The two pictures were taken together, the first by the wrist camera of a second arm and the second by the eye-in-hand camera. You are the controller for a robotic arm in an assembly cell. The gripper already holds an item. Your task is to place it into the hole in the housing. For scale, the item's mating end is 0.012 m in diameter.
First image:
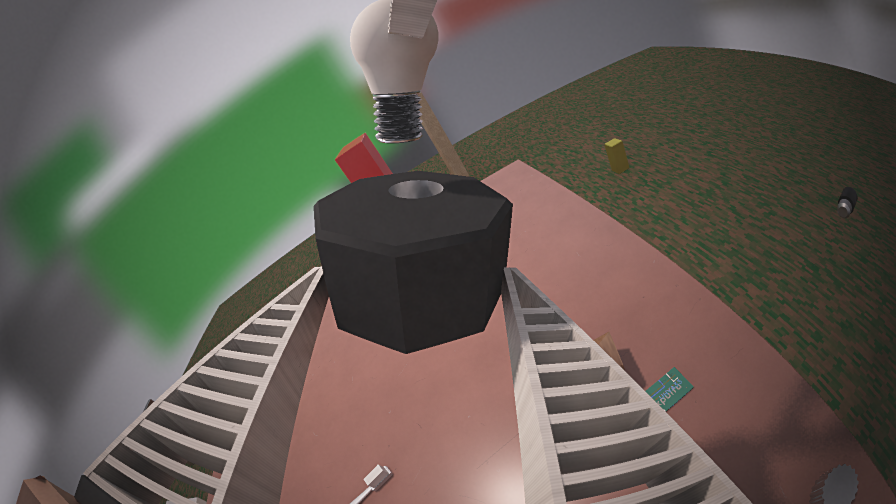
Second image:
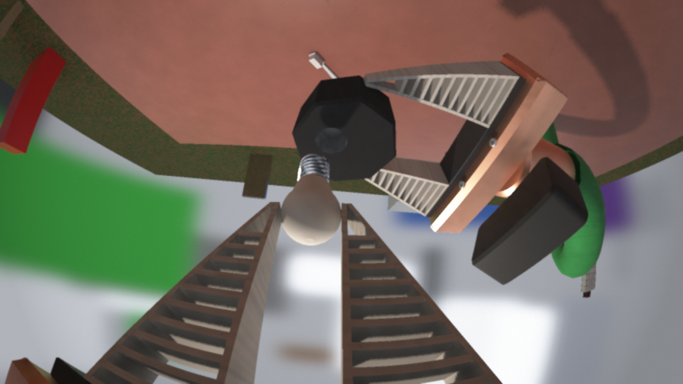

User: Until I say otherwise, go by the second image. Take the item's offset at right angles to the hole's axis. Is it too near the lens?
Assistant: No

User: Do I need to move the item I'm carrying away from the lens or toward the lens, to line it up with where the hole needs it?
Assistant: I need to move it toward the lens.

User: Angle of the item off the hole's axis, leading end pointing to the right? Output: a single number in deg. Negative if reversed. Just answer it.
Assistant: -4

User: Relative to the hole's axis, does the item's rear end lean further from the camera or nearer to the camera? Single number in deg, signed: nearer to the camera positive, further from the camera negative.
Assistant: -1

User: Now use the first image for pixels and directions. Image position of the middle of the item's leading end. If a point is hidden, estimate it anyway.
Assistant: (399, 137)

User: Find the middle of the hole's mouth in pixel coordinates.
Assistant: (415, 188)

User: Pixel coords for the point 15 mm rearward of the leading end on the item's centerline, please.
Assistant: (395, 78)

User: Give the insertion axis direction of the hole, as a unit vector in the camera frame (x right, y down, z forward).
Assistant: [0.00, 0.86, 0.51]

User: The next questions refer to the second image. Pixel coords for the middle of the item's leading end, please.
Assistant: (314, 164)

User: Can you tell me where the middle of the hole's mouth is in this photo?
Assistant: (331, 141)

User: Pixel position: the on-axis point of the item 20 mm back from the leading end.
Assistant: (311, 203)

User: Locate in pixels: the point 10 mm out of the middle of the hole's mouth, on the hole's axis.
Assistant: (329, 155)

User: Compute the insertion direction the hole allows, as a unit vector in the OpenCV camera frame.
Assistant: [0.04, -0.73, 0.68]

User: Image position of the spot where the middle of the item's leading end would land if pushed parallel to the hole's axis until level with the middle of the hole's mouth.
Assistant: (317, 146)

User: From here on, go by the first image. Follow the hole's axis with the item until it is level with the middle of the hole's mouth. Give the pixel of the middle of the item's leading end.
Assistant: (401, 182)
